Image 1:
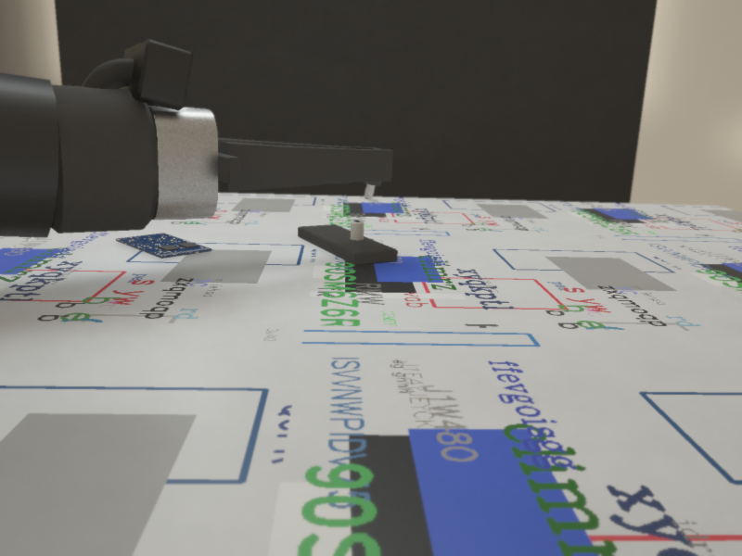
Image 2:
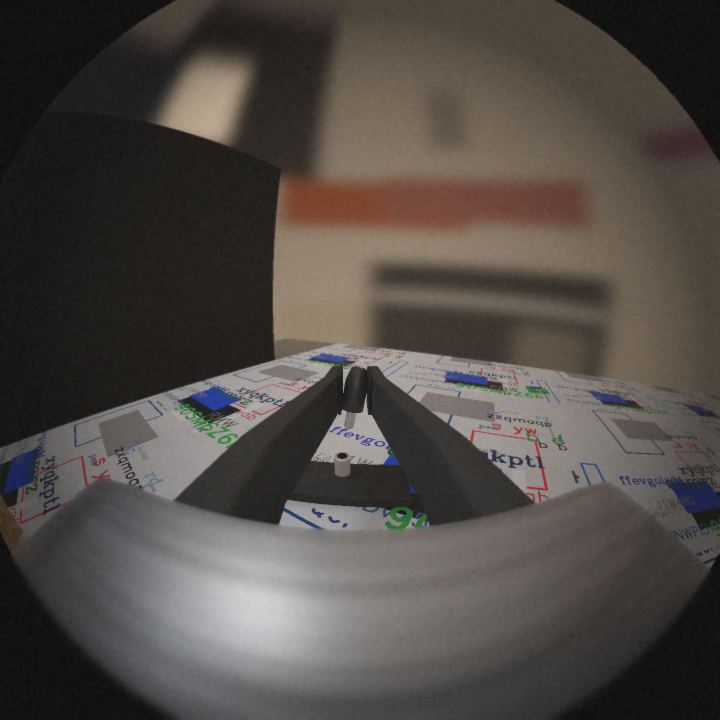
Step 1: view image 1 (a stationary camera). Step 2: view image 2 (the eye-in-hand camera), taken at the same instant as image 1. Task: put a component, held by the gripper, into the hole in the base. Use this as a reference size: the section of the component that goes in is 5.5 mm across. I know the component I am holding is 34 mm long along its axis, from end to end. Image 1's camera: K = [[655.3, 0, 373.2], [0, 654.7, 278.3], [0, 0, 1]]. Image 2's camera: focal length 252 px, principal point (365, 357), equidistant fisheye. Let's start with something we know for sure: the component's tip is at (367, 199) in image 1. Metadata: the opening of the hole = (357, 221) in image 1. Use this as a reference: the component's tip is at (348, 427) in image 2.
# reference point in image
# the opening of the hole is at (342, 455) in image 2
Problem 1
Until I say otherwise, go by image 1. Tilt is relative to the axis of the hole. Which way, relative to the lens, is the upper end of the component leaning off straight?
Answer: Toward the lens

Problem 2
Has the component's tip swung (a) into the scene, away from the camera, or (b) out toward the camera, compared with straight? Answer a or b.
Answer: a

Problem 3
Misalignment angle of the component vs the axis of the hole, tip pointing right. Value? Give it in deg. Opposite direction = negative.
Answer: -11.1
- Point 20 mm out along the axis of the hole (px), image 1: (358, 191)
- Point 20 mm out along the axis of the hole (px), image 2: (341, 425)
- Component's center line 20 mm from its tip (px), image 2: (354, 393)
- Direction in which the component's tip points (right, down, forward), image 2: [-0.17, 0.98, 0.09]
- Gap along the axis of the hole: 15.4 mm
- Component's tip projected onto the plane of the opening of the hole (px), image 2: (348, 450)
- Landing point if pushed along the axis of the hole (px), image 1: (367, 221)

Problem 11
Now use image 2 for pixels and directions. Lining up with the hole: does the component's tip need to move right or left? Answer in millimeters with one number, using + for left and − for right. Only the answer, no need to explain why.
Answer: 3.8

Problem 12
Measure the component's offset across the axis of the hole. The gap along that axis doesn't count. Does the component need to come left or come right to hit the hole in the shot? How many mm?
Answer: Left, 3.8 mm

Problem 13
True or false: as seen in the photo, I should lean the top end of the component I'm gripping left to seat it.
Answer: True
